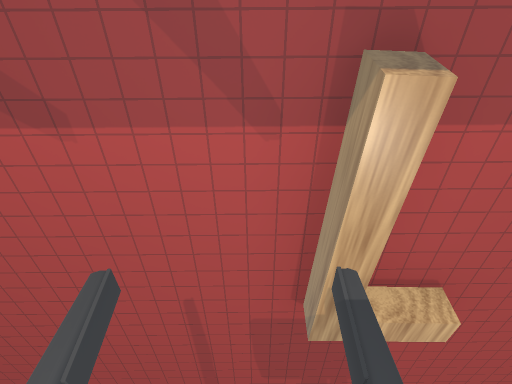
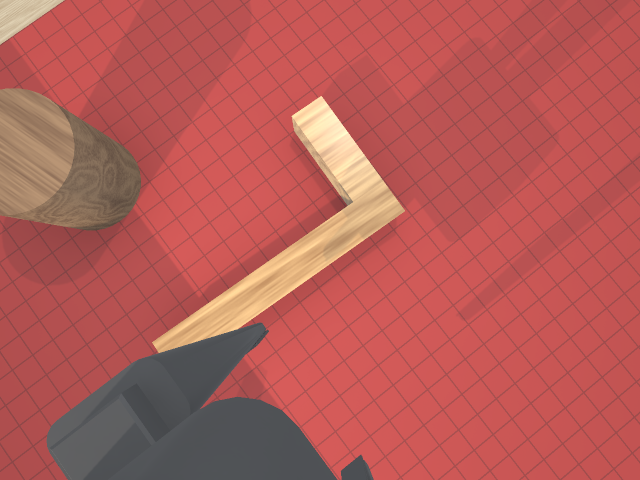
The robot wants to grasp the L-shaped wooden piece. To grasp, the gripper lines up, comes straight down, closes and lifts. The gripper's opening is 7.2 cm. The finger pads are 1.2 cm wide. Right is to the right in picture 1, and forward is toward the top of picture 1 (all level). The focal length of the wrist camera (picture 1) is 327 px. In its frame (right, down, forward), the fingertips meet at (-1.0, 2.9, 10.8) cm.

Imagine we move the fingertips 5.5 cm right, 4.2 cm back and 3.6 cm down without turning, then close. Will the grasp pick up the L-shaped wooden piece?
Yes

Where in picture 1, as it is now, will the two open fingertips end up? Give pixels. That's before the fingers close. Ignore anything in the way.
(272, 269) and (417, 267)

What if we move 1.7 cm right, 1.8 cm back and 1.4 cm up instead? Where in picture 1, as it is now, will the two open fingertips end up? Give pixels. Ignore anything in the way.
(167, 345) and (383, 343)

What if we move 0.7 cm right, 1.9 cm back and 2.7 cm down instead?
(164, 254) and (331, 252)

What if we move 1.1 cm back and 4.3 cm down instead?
(153, 213) and (311, 212)

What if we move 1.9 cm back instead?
(130, 311) and (325, 309)

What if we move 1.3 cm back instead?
(126, 301) and (328, 299)

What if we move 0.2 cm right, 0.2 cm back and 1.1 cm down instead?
(133, 256) and (332, 254)

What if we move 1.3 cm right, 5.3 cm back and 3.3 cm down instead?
(189, 287) and (330, 286)
